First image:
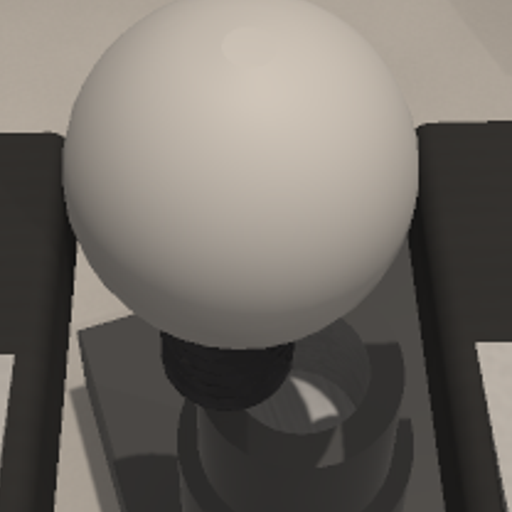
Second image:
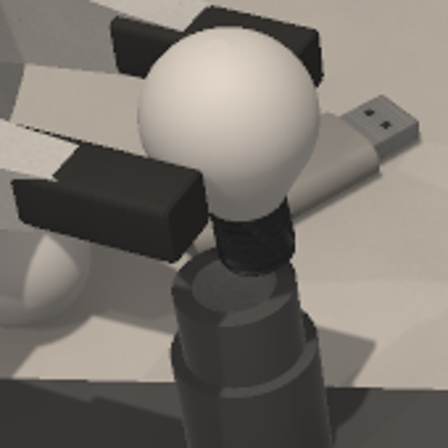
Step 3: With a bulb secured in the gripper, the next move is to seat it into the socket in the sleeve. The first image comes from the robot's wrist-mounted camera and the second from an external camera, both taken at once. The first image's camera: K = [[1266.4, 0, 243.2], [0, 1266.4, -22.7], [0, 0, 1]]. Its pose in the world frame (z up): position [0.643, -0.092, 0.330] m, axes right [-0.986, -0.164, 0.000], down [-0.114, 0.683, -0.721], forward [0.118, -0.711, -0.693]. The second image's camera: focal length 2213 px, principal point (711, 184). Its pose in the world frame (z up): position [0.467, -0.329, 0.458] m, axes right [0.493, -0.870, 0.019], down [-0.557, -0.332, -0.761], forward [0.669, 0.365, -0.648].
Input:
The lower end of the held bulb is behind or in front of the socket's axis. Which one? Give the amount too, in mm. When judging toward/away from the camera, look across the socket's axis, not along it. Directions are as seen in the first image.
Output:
0.5 mm behind

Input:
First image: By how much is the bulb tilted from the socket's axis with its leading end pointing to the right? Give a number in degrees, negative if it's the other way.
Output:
-2.7
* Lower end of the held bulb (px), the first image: (226, 351)
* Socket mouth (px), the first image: (299, 366)
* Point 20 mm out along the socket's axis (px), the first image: (307, 235)
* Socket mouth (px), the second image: (234, 283)
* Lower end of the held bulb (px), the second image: (258, 251)
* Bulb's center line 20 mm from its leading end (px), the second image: (237, 153)
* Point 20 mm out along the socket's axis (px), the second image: (217, 183)
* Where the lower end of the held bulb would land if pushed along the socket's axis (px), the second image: (259, 258)
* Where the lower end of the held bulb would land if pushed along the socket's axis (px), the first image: (226, 359)

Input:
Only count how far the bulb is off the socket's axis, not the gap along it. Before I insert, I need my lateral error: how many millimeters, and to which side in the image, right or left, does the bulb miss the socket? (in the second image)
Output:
4.3 mm, right

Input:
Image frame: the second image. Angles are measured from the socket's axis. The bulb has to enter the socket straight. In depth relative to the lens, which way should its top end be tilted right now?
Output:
Away from the lens
